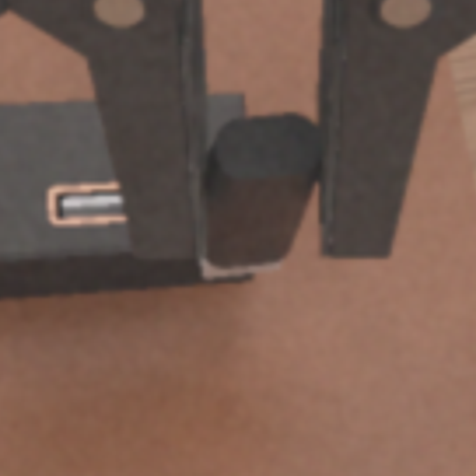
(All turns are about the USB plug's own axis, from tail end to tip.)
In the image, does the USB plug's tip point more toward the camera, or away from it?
Away
